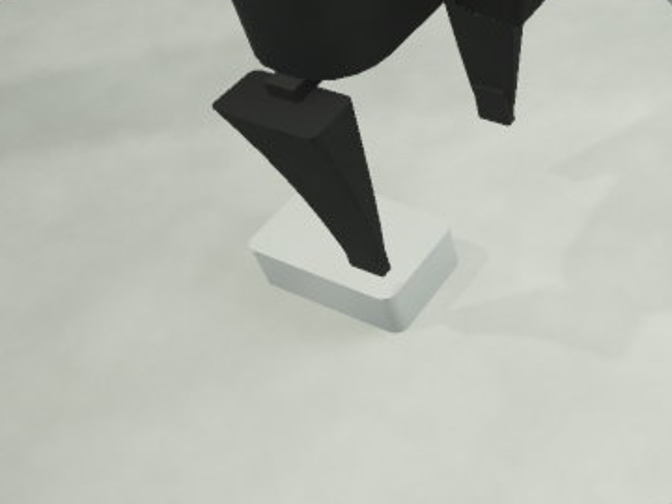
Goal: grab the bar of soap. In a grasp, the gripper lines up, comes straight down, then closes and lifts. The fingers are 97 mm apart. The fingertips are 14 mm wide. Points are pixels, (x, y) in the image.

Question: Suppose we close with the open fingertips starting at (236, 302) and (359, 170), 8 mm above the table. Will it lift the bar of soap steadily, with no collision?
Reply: Yes
